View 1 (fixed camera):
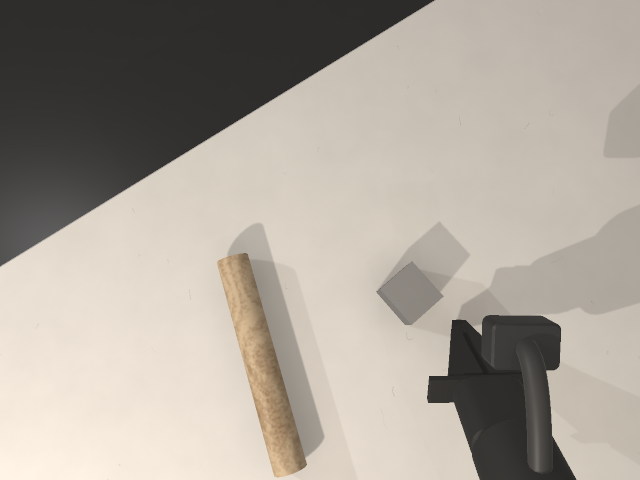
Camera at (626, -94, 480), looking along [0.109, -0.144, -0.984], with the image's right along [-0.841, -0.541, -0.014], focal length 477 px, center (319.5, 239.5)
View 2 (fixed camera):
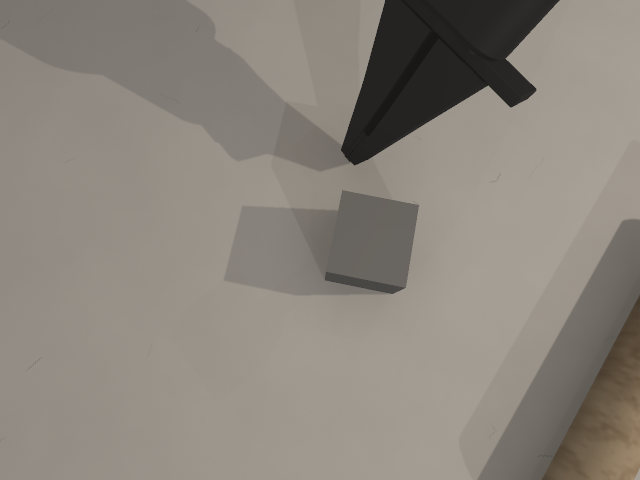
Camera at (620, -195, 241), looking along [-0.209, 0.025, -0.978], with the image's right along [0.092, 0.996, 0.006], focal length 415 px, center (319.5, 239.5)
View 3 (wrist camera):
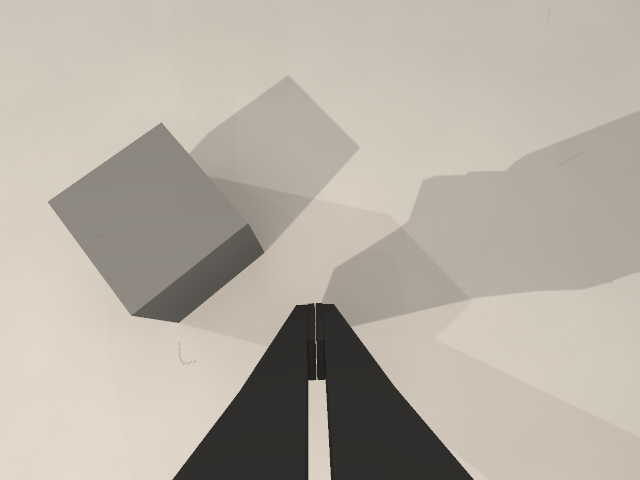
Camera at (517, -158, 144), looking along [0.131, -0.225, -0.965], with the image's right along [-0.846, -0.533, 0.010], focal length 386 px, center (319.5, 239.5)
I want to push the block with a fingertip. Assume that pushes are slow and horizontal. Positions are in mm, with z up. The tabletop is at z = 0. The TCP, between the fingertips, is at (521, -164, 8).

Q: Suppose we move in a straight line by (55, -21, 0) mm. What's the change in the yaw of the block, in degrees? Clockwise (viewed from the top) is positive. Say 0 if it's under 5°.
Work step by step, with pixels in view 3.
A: The push goes from (315, 321) to (221, 193).
In view 3, it goes mostly up.
The center of mass is at (170, 230). Projected to the push's height, it's at (181, 238).
The push's line passes right of the center of mass.
Pushing up, right of the center of mass, turns it counterclockwise.
Answer: -41

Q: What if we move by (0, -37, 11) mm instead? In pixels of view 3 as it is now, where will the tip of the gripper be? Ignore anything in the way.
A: (373, 226)
